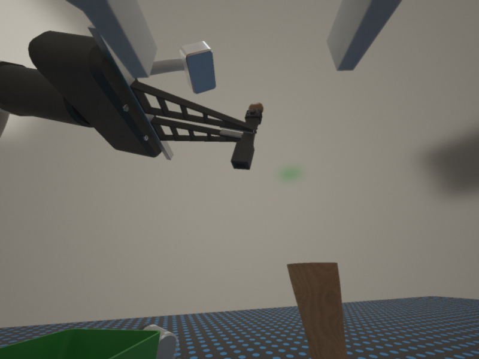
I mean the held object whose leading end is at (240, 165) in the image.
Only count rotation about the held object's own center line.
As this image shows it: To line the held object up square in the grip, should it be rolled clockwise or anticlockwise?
Clockwise
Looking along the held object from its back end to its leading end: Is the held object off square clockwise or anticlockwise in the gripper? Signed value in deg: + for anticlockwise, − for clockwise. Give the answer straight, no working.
-14
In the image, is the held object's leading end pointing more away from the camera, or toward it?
Toward
